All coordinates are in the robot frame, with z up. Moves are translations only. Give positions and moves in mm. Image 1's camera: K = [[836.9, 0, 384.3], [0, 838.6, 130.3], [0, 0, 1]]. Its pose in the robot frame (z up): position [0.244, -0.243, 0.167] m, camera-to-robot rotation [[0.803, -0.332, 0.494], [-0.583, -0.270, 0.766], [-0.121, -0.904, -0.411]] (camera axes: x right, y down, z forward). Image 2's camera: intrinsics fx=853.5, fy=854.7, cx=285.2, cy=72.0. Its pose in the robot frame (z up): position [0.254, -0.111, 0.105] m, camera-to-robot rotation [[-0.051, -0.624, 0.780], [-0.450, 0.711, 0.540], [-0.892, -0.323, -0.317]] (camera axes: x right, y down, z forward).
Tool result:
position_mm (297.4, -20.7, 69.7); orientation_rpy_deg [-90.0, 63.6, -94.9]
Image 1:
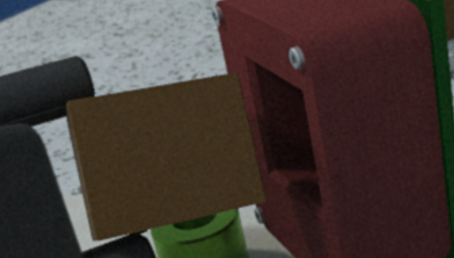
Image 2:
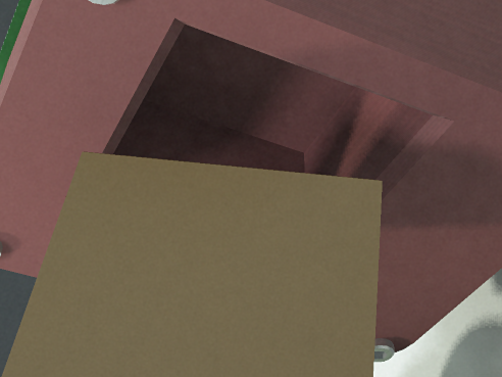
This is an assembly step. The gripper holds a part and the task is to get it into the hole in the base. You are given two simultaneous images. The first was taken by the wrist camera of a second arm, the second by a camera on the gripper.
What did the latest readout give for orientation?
[-90.0, 63.6, -94.9]
